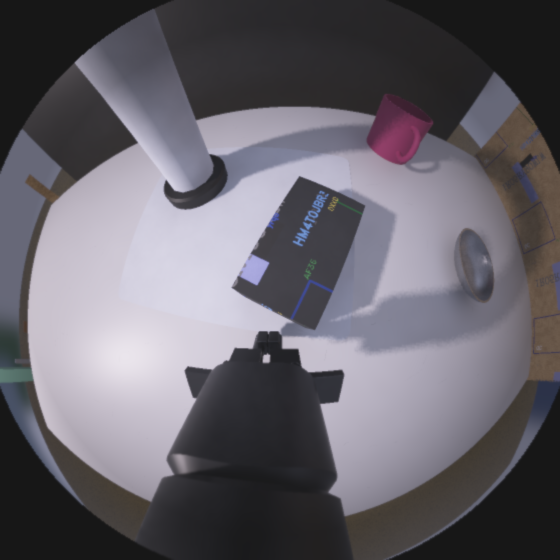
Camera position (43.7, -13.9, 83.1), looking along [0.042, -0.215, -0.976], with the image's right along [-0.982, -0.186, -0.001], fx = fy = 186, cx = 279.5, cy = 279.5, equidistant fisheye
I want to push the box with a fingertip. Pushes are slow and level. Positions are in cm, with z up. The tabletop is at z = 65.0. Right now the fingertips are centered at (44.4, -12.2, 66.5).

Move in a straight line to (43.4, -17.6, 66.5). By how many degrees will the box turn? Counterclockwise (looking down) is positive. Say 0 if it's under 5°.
0
